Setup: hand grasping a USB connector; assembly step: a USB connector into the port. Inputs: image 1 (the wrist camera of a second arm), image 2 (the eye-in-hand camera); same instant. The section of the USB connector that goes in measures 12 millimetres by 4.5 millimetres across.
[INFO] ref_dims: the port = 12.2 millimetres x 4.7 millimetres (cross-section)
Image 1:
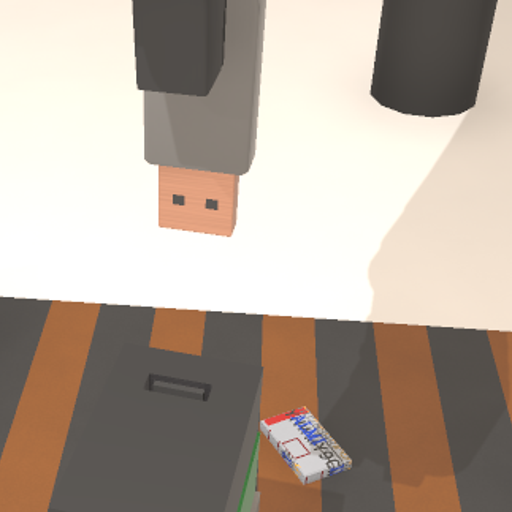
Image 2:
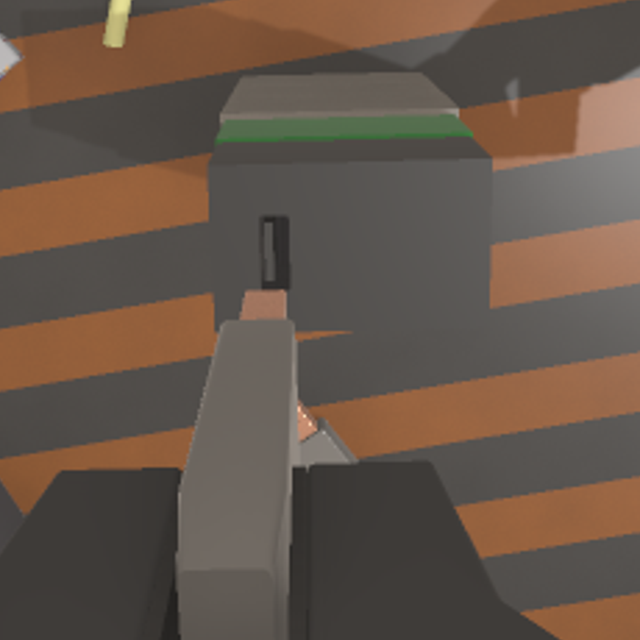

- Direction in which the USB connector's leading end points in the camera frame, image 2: [0.00, -0.20, 0.98]
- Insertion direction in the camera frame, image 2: [-0.01, -0.20, 0.98]

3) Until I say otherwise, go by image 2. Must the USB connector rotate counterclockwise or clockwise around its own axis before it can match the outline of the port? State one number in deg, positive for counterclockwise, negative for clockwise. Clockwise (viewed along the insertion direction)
0.0

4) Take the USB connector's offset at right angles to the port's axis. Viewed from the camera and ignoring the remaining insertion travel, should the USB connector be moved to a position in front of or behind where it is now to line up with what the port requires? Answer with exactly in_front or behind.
behind
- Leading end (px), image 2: (267, 340)
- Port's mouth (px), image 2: (274, 253)
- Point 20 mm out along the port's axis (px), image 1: (179, 301)
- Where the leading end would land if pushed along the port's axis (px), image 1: (191, 392)

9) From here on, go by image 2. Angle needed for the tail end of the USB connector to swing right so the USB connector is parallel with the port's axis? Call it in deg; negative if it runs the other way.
0.4
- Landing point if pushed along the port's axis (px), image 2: (278, 235)
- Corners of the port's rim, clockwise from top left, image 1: (149, 373), (212, 384), (207, 401), (142, 389)
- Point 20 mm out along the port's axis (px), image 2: (269, 305)
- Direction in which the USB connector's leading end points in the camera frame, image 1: [0.02, 0.81, 0.58]
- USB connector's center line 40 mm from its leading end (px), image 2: (234, 615)
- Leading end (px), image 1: (197, 225)

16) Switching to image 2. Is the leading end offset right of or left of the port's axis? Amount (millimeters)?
Right, 0.3 mm
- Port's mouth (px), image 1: (177, 387)
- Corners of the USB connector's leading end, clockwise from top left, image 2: (245, 290), (286, 289), (289, 389), (249, 390)

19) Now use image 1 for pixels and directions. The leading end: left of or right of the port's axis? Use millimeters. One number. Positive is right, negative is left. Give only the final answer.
2.7

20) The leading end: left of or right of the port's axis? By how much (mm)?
Right, 2.7 mm
